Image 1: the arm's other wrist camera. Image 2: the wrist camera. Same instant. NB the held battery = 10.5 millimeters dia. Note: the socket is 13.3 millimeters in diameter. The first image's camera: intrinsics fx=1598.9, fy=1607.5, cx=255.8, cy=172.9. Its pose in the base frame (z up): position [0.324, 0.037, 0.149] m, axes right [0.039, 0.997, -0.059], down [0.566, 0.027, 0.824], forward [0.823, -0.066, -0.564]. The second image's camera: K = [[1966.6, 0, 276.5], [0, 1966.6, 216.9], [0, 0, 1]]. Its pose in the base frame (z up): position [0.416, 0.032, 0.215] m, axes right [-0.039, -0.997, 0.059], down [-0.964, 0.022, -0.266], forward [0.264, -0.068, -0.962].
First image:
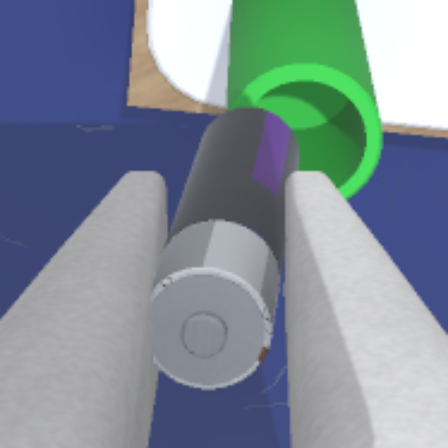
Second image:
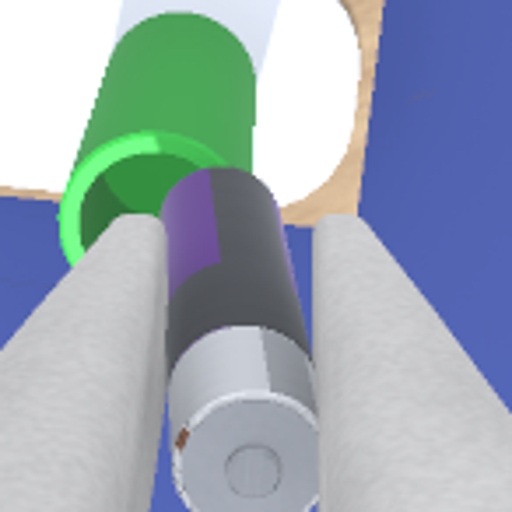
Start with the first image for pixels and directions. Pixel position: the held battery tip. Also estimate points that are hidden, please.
[249, 153]

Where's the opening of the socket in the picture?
[303, 140]

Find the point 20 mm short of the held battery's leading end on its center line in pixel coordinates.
[232, 222]

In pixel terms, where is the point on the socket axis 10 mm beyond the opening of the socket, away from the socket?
[306, 176]

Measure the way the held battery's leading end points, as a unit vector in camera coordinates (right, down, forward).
[0.08, -0.33, 0.94]

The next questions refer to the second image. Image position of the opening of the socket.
[154, 225]

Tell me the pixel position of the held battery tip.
[219, 222]

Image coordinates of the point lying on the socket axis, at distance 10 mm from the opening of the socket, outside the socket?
[147, 264]

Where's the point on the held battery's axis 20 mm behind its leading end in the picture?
[232, 316]

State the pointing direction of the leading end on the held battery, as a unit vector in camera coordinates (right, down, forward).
[-0.08, -0.36, 0.93]

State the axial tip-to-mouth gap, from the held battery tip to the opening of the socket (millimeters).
1.6

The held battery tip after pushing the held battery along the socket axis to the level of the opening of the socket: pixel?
[220, 216]

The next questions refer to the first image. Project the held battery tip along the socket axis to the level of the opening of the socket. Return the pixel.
[249, 148]

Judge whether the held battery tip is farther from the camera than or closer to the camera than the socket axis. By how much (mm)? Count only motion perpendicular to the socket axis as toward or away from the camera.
0.7 mm farther

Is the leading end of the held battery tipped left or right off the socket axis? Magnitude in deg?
4° right

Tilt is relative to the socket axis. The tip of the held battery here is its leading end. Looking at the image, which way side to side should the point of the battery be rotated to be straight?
Left

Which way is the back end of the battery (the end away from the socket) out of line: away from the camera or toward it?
Toward it

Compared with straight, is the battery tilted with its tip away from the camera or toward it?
It's tilted with its tip away from the camera.

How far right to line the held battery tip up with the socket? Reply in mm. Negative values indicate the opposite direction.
5.7

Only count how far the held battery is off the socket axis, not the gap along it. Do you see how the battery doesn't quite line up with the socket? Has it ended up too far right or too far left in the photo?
It's ended up too far left.
